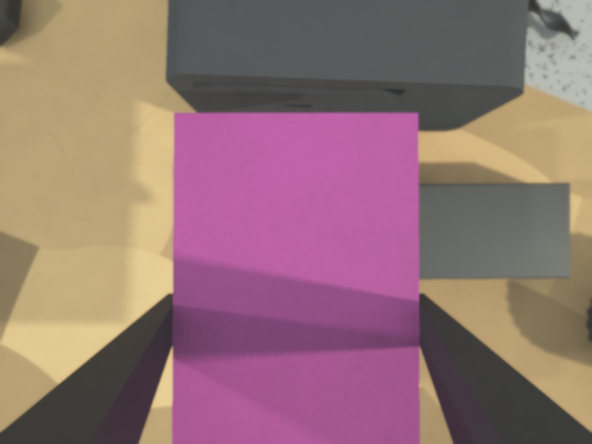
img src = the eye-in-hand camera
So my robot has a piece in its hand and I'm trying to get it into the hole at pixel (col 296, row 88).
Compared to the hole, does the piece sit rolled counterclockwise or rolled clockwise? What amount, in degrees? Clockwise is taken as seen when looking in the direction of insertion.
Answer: Clockwise, 0.2 degrees
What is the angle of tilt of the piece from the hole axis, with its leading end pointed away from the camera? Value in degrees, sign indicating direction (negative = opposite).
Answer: 2.1
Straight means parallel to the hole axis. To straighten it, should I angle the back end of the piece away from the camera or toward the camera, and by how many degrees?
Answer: Away from the camera, 2.1 degrees
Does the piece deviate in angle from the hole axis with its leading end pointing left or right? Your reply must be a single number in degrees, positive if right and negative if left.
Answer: -2.2
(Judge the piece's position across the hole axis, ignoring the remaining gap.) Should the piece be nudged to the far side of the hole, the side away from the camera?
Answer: Yes
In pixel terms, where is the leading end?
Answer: (296, 115)
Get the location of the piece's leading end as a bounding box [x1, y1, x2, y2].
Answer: [173, 112, 418, 119]
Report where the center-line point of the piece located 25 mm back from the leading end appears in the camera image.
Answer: (296, 233)
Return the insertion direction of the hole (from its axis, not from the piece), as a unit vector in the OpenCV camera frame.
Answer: [0.04, -1.00, -0.02]
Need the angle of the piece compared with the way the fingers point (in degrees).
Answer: 66.0 degrees
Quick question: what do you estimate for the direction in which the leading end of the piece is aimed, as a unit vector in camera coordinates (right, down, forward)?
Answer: [0.00, -1.00, 0.02]
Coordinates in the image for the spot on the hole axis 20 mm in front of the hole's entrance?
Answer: (293, 173)
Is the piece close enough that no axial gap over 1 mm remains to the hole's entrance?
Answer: No
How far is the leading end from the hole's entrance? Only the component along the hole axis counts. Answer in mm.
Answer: 8.8 mm
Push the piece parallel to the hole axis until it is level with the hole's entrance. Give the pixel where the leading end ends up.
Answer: (297, 74)
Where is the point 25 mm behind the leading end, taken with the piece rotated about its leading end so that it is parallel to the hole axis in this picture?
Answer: (291, 232)
